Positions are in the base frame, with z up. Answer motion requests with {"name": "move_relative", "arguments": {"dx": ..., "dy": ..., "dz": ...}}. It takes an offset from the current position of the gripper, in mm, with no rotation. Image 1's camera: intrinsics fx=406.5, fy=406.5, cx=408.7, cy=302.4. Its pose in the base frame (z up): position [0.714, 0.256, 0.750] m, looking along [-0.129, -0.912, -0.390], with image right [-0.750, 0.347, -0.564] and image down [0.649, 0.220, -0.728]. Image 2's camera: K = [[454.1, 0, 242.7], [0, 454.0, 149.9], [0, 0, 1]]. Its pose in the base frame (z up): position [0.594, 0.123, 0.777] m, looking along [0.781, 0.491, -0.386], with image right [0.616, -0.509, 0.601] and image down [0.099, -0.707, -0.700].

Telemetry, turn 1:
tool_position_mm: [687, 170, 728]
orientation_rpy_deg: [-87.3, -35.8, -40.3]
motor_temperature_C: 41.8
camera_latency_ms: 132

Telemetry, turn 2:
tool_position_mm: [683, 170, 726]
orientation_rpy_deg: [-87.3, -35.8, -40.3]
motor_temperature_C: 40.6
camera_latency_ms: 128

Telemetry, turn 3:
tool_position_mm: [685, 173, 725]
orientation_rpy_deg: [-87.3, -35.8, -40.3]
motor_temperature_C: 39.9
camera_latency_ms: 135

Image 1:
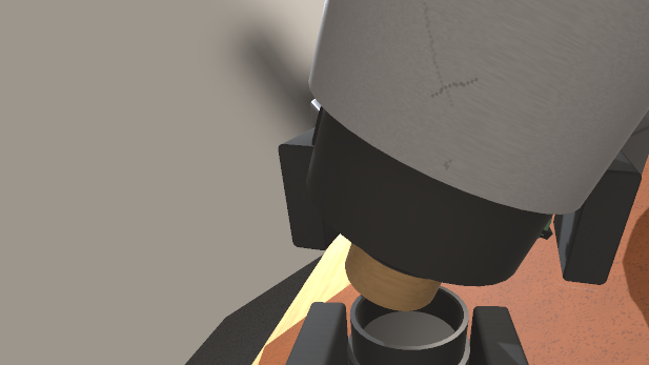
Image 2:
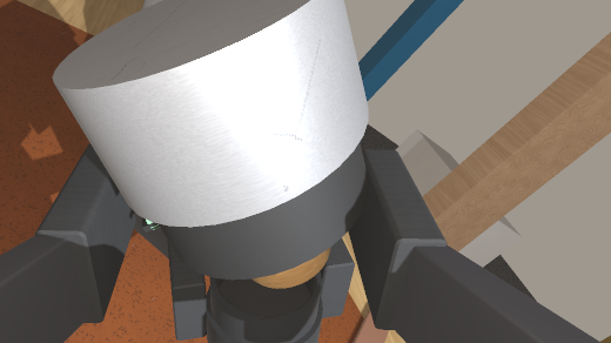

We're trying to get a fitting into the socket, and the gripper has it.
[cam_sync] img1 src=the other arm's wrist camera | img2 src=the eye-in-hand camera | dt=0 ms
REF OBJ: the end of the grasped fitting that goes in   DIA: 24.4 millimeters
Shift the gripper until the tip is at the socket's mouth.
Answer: {"name": "move_relative", "arguments": {"dx": 1, "dy": 0, "dz": -10}}
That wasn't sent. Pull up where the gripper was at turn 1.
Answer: [687, 170, 728]
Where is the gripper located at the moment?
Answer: [685, 173, 725]
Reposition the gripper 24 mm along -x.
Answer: {"name": "move_relative", "arguments": {"dx": -24, "dy": 0, "dz": 0}}
